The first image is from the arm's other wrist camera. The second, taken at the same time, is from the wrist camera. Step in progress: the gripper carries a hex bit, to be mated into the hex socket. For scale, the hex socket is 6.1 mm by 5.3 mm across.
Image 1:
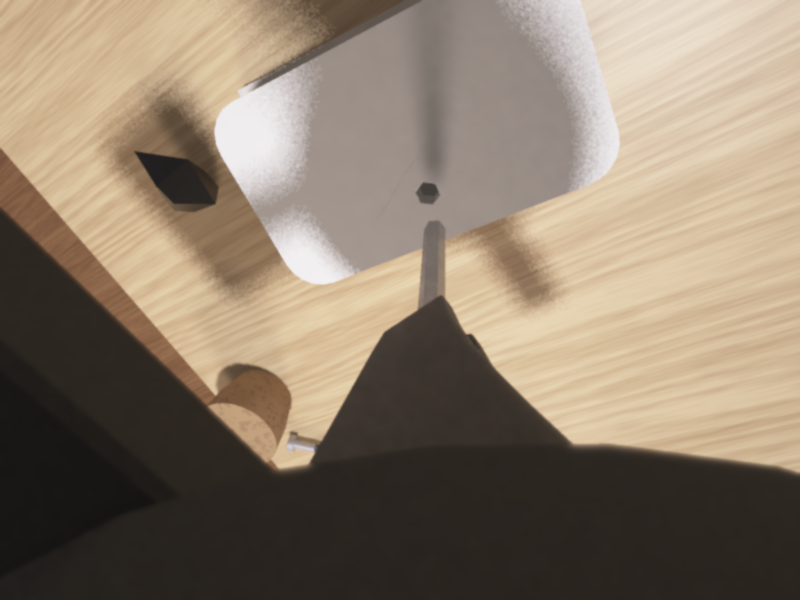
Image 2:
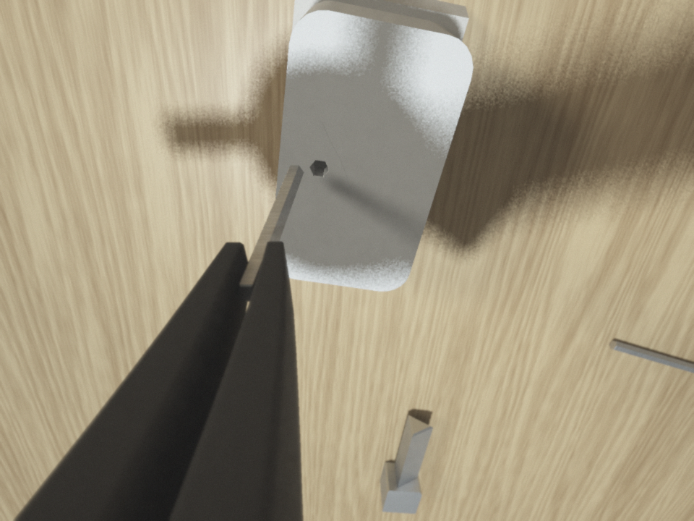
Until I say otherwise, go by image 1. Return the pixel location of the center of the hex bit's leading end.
x=434, y=228
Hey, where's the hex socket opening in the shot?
x=427, y=193
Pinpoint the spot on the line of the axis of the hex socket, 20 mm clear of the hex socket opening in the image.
x=419, y=222
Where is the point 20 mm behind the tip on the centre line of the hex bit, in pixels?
x=433, y=267
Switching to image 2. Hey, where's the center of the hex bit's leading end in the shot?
x=295, y=171
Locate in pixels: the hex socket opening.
x=319, y=168
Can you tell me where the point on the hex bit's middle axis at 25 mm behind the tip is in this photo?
x=279, y=212
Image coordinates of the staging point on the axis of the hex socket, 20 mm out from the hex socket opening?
x=315, y=196
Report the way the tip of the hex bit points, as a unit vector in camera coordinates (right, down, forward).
[0.07, -0.59, 0.80]
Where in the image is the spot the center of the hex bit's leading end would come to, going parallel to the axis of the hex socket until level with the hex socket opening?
x=297, y=163
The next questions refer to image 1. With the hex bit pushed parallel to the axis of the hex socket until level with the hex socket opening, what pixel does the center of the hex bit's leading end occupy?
x=436, y=218
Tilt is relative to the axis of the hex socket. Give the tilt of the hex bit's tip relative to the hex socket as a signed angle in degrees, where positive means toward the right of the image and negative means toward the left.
-3.8°
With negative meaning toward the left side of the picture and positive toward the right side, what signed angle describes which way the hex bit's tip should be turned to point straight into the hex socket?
+3.8°
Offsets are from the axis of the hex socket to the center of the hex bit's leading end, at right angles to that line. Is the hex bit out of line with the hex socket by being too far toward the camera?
No
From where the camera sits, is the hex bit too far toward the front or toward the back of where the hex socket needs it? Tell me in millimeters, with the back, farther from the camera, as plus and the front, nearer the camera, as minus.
+6 mm
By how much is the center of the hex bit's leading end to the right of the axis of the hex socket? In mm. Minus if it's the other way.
4
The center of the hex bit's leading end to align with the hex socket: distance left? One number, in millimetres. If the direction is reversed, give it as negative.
4
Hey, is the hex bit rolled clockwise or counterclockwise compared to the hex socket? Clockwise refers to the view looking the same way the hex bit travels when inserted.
counterclockwise
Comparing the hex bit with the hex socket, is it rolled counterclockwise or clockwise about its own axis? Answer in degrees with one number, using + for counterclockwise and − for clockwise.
11.3
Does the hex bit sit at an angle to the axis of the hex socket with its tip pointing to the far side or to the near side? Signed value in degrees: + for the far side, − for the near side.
-1.2
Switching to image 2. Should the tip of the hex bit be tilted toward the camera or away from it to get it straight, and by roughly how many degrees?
Away from the camera, 2.6°
